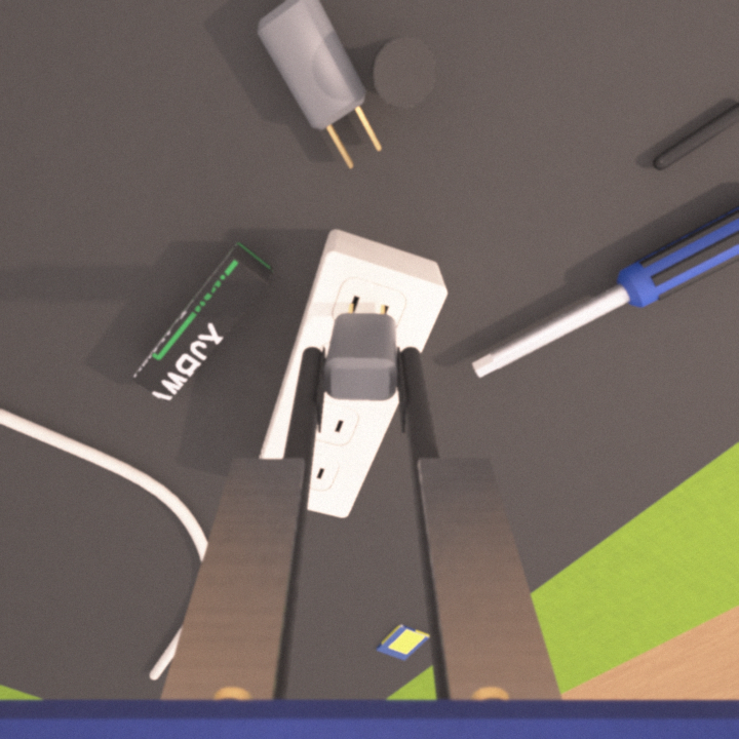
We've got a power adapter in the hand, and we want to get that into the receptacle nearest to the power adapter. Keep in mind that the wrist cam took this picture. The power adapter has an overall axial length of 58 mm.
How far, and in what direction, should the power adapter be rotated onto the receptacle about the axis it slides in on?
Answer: 19 degrees clockwise

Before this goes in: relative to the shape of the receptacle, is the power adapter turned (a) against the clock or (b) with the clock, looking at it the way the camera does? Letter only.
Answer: a

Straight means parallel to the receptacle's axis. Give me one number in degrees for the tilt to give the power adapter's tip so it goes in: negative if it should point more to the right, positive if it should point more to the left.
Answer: +3°

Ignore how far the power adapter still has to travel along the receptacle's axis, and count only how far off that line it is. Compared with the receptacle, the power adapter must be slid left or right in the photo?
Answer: Right

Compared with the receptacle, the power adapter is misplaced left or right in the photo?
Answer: Left
